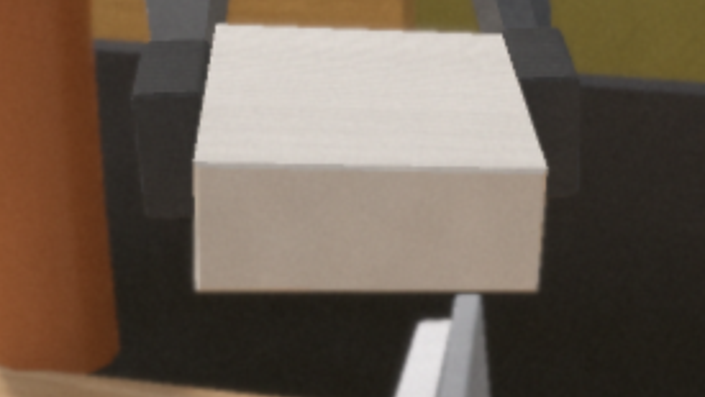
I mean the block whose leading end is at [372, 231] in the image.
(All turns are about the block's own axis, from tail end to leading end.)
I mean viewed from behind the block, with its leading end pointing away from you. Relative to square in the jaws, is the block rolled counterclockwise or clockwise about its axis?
counterclockwise
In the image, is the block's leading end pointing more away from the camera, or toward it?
toward
